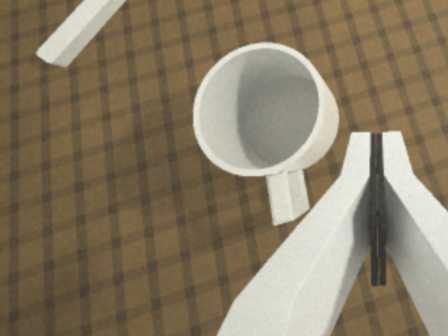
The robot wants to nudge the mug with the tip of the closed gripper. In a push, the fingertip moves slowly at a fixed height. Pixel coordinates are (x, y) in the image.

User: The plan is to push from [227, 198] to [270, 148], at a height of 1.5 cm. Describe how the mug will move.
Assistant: It slides along with almost no turn.
